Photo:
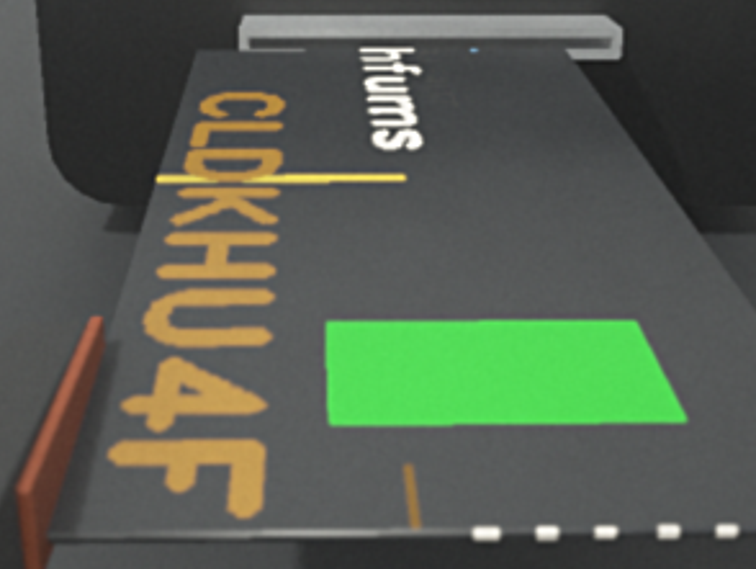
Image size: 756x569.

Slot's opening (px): [430, 43]
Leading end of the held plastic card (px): [381, 51]
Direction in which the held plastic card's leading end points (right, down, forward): [-0.01, -0.37, 0.93]
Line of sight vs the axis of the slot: 16°
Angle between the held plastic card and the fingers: 6°
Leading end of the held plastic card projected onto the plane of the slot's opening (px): [379, 44]
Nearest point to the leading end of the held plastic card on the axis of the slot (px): [433, 50]
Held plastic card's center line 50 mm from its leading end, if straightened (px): [413, 187]
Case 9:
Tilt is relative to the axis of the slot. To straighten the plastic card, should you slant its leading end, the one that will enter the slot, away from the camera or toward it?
away
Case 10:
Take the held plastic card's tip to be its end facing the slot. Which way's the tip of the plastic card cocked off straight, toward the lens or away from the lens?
Toward
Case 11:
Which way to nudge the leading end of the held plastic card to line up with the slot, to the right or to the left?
Right
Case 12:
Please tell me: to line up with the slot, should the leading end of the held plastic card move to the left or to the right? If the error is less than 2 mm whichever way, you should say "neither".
Right
